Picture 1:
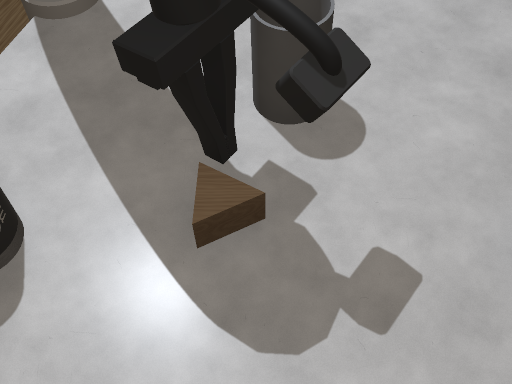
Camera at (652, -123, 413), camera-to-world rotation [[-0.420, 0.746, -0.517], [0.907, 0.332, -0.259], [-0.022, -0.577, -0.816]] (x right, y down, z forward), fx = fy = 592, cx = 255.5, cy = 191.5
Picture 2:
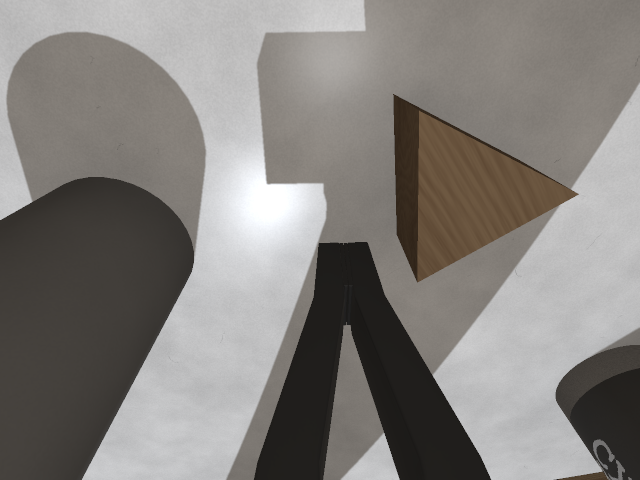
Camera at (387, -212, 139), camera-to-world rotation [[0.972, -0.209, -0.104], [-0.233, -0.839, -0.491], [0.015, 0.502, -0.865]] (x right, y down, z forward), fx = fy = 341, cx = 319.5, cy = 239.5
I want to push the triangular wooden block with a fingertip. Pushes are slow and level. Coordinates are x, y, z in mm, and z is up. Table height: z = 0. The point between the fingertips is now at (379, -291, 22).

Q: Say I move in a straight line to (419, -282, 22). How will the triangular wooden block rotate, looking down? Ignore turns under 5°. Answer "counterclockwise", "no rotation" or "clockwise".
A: counterclockwise
